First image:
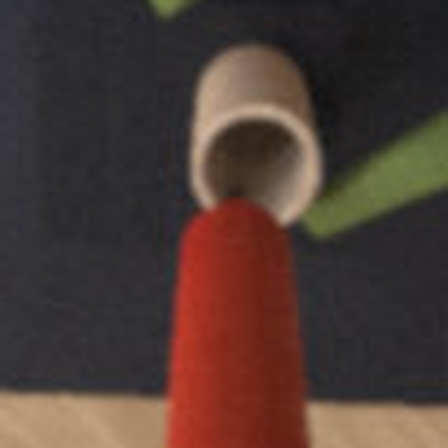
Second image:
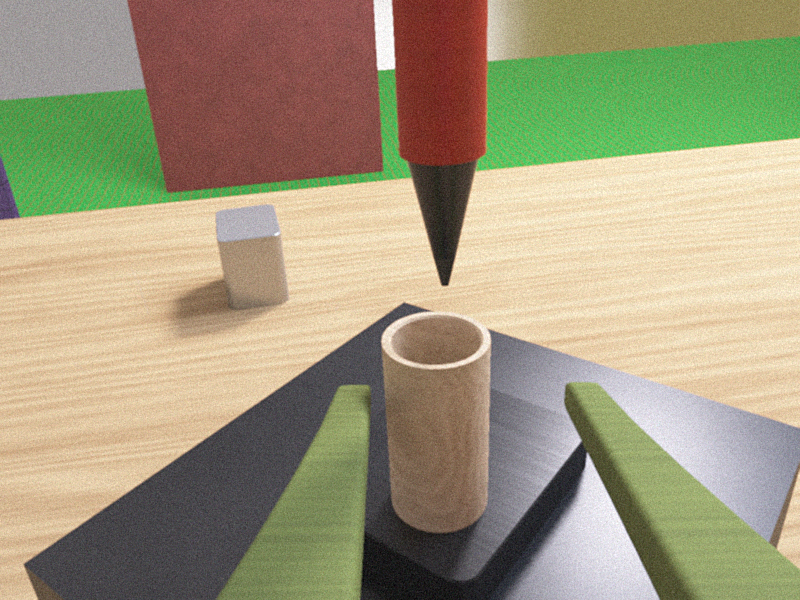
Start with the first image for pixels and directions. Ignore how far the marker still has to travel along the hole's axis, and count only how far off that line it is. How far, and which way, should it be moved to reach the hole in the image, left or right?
3.4 mm right

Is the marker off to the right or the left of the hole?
It's off to the left.

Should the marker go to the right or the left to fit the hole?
It should go to the right.
